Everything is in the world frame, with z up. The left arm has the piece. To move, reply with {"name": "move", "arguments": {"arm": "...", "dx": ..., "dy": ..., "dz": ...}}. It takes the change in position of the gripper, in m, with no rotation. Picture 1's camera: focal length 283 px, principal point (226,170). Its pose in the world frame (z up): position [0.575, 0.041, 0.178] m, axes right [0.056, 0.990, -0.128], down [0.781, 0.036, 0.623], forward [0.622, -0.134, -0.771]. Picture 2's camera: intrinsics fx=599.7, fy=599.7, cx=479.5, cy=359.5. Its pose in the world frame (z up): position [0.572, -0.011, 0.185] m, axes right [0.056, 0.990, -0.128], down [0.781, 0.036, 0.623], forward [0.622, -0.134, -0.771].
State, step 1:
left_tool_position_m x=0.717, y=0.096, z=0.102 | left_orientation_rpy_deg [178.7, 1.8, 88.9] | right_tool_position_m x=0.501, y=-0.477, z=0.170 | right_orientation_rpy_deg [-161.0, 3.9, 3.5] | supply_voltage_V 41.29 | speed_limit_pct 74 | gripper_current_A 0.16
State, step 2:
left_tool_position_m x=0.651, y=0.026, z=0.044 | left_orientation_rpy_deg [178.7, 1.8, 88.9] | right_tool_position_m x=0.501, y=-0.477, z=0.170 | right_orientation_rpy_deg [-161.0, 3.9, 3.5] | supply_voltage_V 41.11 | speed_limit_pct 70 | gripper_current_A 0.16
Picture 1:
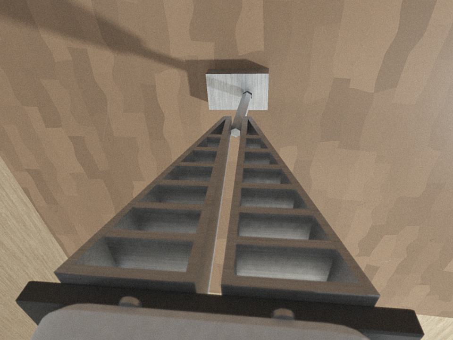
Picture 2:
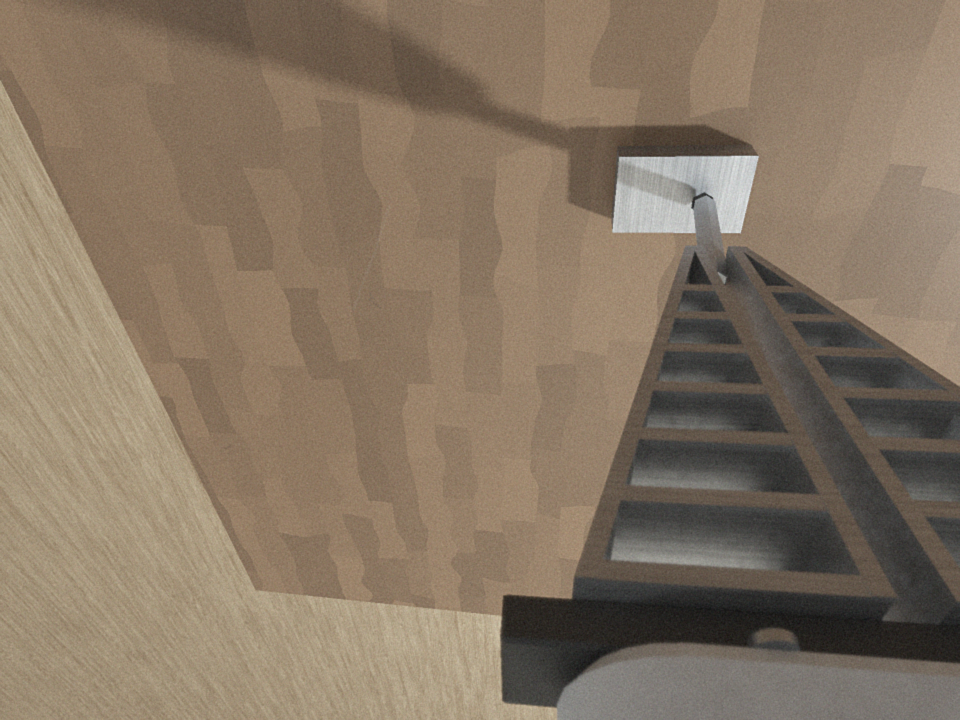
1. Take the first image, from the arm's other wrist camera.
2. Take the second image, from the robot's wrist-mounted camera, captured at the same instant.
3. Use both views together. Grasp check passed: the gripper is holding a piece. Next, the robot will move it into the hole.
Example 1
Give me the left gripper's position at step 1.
x=0.717, y=0.096, z=0.102
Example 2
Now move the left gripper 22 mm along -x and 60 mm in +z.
{"name": "move", "arguments": {"arm": "left", "dx": -0.022, "dy": 0.000, "dz": 0.060}}
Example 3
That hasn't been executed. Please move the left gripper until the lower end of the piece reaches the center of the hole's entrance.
{"name": "move", "arguments": {"arm": "left", "dx": 0.001, "dy": 0.000, "dz": -0.003}}
